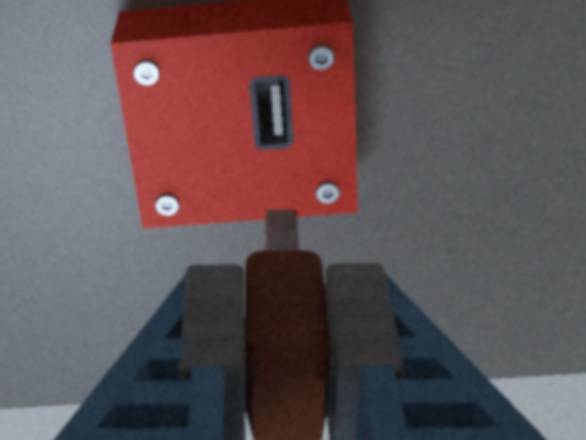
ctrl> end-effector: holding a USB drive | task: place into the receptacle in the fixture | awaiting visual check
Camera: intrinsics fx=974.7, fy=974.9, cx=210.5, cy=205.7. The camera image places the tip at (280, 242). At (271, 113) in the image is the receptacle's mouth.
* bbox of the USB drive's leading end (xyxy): [264, 208, 296, 274]
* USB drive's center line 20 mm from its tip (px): (284, 332)
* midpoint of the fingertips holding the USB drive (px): (283, 317)
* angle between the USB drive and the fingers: 1°
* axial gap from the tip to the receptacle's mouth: 34.9 mm
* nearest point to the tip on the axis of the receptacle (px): (279, 227)
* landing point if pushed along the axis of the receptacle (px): (272, 126)

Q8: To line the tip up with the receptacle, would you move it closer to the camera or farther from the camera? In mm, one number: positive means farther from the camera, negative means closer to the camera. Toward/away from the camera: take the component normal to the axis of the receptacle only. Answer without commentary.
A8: -2.7

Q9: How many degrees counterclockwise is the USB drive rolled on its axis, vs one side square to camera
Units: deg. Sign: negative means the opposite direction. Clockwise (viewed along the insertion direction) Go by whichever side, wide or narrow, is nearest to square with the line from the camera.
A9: -3

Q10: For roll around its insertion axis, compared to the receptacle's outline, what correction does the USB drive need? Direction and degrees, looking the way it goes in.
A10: Counterclockwise 5°

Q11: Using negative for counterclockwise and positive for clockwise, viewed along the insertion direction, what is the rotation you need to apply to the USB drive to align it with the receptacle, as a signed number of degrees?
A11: -5°
